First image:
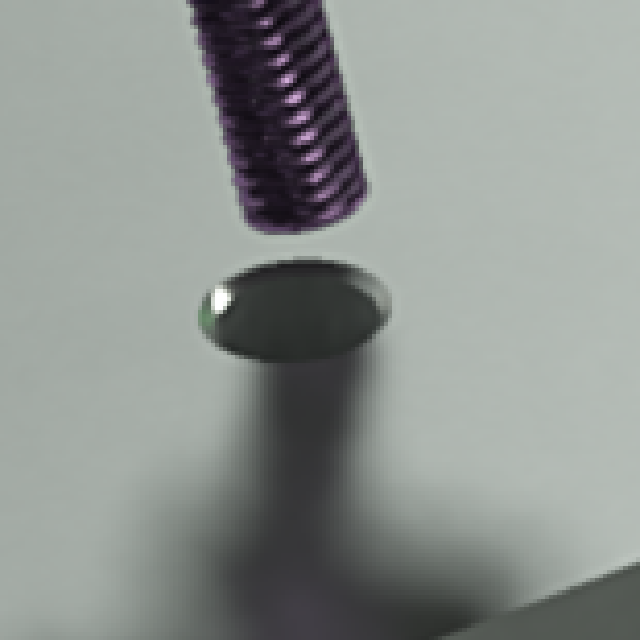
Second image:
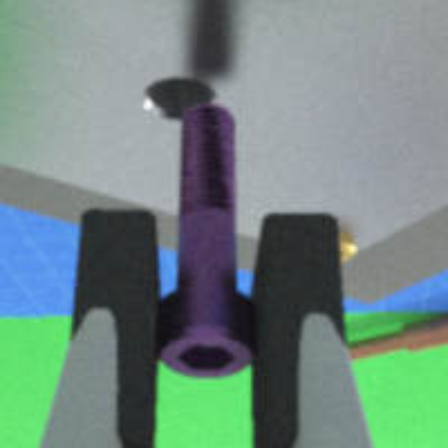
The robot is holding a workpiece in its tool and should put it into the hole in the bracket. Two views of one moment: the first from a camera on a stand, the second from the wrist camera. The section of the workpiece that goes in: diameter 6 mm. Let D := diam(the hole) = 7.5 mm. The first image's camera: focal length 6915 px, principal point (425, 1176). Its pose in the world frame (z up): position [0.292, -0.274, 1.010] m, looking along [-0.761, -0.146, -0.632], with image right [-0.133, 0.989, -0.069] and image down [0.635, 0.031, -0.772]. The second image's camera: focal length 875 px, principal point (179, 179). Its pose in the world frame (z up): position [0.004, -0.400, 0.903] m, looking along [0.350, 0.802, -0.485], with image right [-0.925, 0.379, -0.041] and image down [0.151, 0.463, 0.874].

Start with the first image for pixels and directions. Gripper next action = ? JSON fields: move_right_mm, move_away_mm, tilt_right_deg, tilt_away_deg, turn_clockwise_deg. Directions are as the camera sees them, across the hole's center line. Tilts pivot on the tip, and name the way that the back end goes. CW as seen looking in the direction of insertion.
{"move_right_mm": -0.9, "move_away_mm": -3.2, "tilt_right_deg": 8, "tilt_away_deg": -6, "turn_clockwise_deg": 0}
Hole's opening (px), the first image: (295, 310)
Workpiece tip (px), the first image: (307, 206)
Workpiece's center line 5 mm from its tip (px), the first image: (281, 104)
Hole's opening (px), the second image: (180, 99)
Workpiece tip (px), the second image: (208, 120)
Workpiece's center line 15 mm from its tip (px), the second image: (207, 231)
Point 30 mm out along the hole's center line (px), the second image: (168, 358)
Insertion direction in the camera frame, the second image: [0.04, -0.87, 0.48]
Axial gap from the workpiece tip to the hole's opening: 3 mm
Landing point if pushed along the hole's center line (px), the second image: (208, 95)
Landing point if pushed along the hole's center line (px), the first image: (312, 270)
